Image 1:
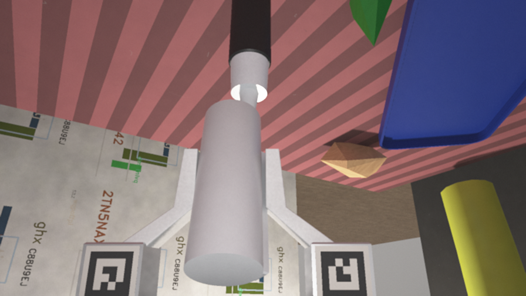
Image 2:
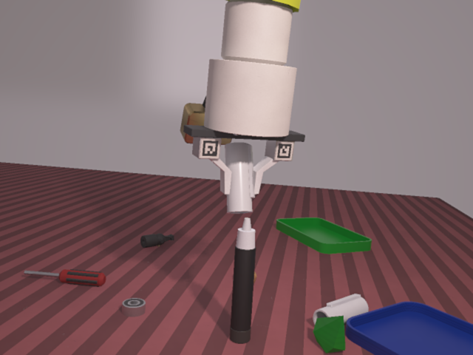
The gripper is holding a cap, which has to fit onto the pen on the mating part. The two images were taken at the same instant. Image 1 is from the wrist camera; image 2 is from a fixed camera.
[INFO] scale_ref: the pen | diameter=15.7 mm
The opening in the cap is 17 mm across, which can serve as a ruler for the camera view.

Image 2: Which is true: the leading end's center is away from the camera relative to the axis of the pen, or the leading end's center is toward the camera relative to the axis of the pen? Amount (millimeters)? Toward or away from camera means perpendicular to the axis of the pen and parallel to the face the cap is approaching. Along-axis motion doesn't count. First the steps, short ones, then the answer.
Image 2: leading end at (239, 212), pen at (247, 218)
Image 1: leading end at (232, 120), pen at (248, 114)
Let g be the gap along the axis, d the offset away from image 2's camera, and s the offset to the right in image 2
s ≈ -6.4 mm
In image 2 it looks 4.5 mm out along the axis: 0.97 g + 0.22 d = 4.5
In image 1 it looks 2.2 mm out along the axis: 0.87 g - 0.46 d + 0.18 s = 2.2
Solving: g = 4.4 mm, d = 1.0 mm
Answer: Away, 1.0 mm
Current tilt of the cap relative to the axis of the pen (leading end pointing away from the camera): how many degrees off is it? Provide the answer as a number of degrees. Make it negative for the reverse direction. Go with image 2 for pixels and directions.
-17
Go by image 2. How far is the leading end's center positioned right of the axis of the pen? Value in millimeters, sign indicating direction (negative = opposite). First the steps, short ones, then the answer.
Leading end at (239, 212), pen at (247, 218)
Gap along the axis ≈ 4.4 mm
Pushed straight on, it lands at (239, 217)
Its miss has a component of 7.8 px left
Scale that way ≈ 1.22 px/mm
Offset = 7.8 / 1.22 = 6.4 mm
Answer: -6.4
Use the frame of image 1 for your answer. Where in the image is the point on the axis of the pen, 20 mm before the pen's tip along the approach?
(247, 163)
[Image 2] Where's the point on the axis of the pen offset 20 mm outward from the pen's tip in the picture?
(248, 194)
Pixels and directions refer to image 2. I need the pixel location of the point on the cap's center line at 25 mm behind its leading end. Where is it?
(238, 182)
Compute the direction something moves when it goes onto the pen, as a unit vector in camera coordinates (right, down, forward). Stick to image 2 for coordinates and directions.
[-0.06, 0.99, 0.14]
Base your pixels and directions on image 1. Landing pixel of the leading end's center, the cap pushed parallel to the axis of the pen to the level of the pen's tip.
(233, 110)
